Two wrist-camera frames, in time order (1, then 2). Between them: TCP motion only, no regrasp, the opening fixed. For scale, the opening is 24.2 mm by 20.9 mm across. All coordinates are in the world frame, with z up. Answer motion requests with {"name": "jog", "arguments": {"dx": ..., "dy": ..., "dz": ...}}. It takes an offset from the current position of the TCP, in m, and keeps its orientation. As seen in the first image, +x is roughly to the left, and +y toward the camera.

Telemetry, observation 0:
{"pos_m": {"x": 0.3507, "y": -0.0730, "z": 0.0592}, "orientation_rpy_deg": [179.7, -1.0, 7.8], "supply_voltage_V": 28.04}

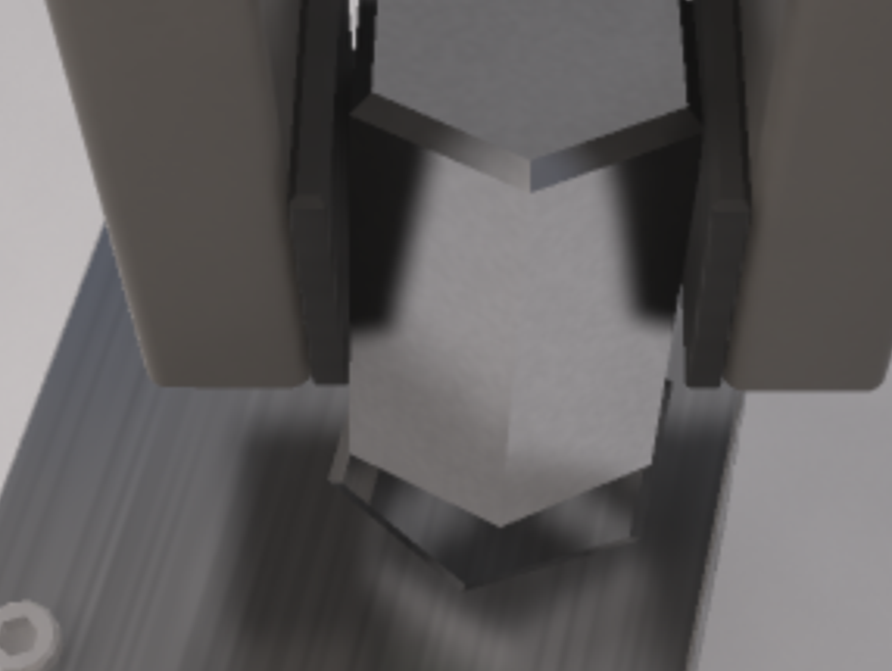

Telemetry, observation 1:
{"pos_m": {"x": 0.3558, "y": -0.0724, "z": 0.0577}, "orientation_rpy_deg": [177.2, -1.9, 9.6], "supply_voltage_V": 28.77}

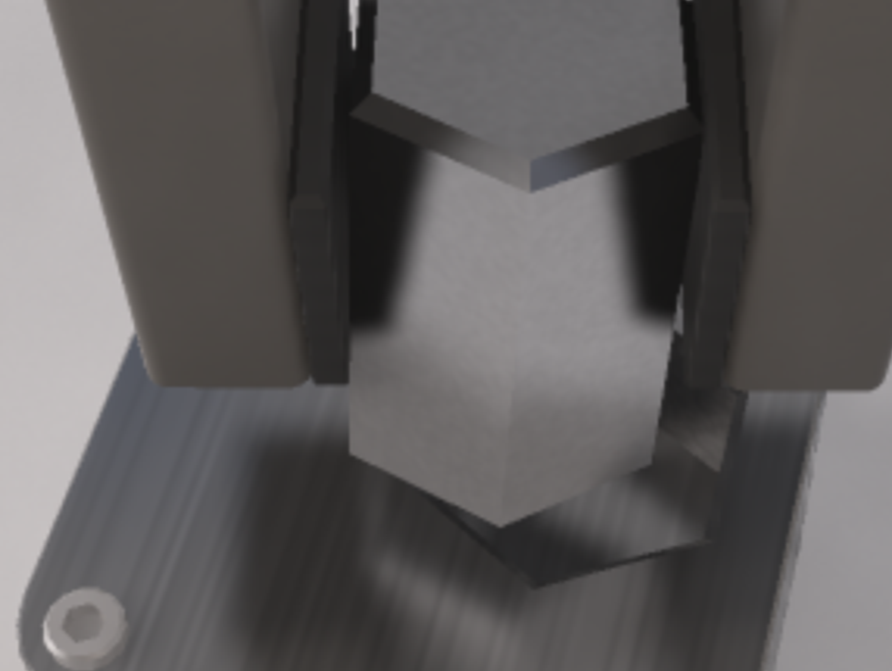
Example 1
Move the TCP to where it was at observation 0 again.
{"name": "jog", "arguments": {"dx": -0.0051, "dy": -0.0006, "dz": 0.0015}}
